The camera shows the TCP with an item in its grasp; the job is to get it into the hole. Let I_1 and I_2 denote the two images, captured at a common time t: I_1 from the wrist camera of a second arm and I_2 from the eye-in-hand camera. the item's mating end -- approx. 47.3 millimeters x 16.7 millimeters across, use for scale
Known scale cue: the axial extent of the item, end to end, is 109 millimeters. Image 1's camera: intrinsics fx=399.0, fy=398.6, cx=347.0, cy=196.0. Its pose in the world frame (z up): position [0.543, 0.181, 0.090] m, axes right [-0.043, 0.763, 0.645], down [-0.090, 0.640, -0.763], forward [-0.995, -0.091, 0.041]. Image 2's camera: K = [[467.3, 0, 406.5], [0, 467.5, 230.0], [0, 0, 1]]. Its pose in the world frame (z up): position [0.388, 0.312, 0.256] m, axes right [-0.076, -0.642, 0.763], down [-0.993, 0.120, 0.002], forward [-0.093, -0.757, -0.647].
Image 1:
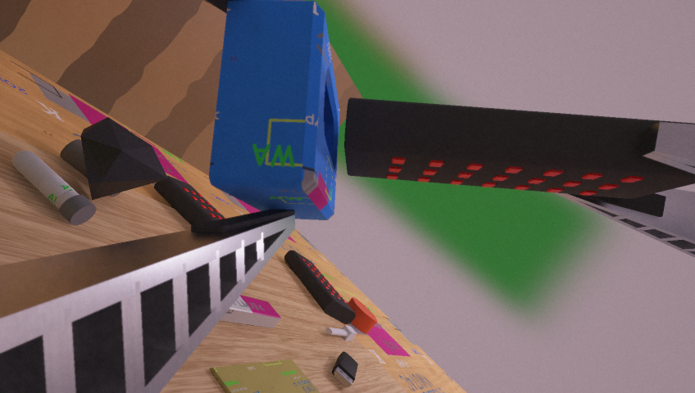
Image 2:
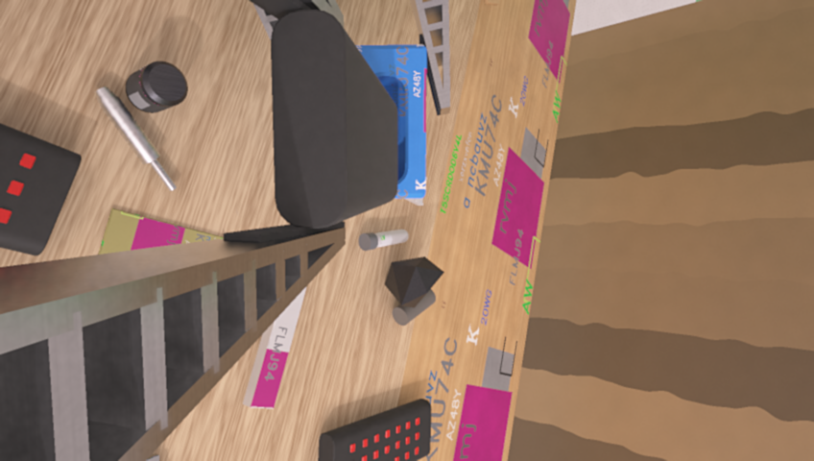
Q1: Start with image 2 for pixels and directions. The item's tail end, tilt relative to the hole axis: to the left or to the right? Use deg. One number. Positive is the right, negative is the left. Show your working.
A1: Tip at [379, 151]
50 mm back along its center line: [358, 142]
If it were straight, that would be at [364, 140]
The difference has a component of 5.9 px to the left
At about 2.9 px/mm, that's 5.9 / 2.9 = 2.0 mm
Its tail end leans asin(2.0 / 50) = 2° that way, so its tip points to the right
Answer: -2
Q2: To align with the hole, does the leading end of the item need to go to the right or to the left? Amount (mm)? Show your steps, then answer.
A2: Tip at [379, 151], hole at [385, 130]
Gap along the axis ≈ 4.9 mm
Pushed straight in, it lands at [380, 151]
Its miss has a component of 5.0 px to the left
Scale that way ≈ 2.17 px/mm
Offset = 5.0 / 2.17 = 2.3 mm
Answer: Right, 2.3 mm
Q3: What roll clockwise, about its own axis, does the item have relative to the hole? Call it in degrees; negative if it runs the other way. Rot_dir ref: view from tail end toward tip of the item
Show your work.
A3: Across its tip, its midline runs from [379, 98] to [379, 202]
Matched to the hole, that would run from [379, 98] to [379, 202]
So it's rolled about 0°
Answer: 0
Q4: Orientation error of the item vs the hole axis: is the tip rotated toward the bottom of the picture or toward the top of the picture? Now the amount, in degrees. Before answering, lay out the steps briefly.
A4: Tip at [379, 151]
50 mm back along its center line: [358, 142]
If it were straight, that would be at [364, 140]
The difference has a component of 1.8 px toward the bottom of the picture
At about 2.95 px/mm, that's 1.8 / 2.95 = 0.6 mm
Its tail end leans asin(0.6 / 50) = 1° that way, so its tip points toward the top of the picture
Answer: Up, 1°
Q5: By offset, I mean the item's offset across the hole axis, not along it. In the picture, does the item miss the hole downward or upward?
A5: It misses downward in the picture.
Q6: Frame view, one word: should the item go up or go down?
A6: up
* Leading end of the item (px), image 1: [348, 141]
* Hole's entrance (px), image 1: [332, 125]
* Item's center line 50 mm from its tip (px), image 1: [492, 152]
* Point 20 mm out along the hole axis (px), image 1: [393, 127]
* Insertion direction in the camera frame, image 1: [-1.00, -0.04, 0.05]
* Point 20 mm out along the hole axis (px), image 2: [381, 124]
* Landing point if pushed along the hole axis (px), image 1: [334, 140]
